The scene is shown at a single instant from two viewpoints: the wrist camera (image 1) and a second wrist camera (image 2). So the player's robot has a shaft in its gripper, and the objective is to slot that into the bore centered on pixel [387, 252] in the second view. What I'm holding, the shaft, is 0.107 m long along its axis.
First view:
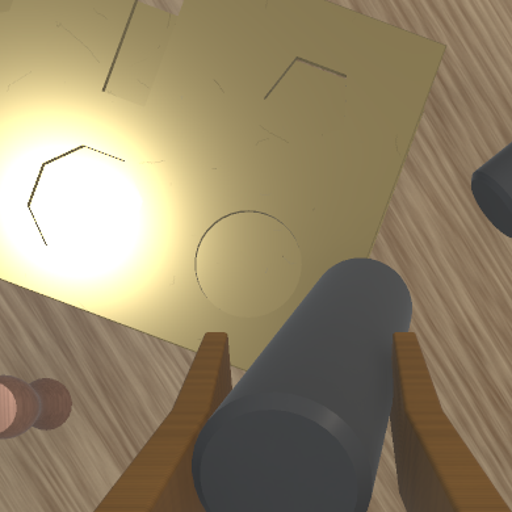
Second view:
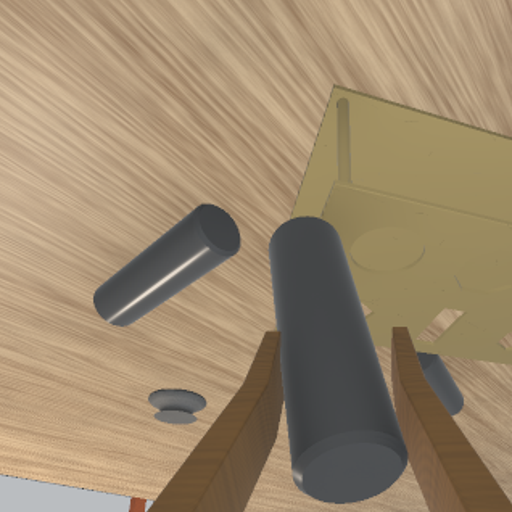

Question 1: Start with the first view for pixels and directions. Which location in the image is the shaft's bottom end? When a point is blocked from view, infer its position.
[362, 306]
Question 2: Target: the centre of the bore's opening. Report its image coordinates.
[248, 263]
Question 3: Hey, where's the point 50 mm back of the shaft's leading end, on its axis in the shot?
[335, 363]
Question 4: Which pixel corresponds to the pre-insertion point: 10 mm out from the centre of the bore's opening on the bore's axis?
[244, 258]
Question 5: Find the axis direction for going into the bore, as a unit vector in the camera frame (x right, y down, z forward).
[0.00, -0.01, 1.00]
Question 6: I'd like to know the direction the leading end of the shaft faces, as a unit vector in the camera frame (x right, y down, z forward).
[0.16, -0.36, 0.92]
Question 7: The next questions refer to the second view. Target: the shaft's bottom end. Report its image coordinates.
[305, 247]
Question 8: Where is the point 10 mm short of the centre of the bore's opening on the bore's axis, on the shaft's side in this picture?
[388, 272]
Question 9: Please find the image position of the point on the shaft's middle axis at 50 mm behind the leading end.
[321, 327]
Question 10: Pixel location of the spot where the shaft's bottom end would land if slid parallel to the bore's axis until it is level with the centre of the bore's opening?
[305, 234]
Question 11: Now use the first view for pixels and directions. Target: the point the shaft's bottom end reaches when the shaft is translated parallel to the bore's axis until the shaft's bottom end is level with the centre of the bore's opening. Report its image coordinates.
[361, 309]
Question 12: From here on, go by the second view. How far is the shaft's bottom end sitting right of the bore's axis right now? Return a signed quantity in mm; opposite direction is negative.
-33
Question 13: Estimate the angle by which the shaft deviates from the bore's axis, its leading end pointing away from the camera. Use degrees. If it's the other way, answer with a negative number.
21
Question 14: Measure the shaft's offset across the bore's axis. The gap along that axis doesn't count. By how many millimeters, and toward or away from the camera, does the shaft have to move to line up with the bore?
13 mm away from the camera.
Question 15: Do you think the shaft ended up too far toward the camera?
Yes
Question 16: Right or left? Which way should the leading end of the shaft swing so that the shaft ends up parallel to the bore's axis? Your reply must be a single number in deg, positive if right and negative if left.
9
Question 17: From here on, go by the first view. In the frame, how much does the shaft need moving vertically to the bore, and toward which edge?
13 mm, toward the top edge
